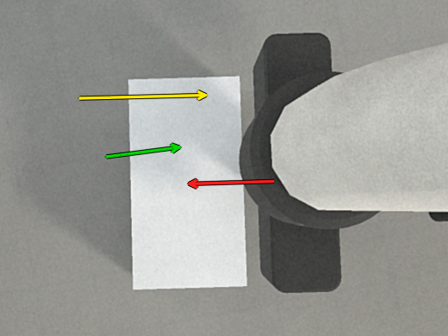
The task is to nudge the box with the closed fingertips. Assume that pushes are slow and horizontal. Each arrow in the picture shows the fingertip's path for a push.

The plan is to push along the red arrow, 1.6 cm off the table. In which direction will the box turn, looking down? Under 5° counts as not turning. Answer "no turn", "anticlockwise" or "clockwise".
no turn

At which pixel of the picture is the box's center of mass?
(187, 183)

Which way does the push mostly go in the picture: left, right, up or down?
left
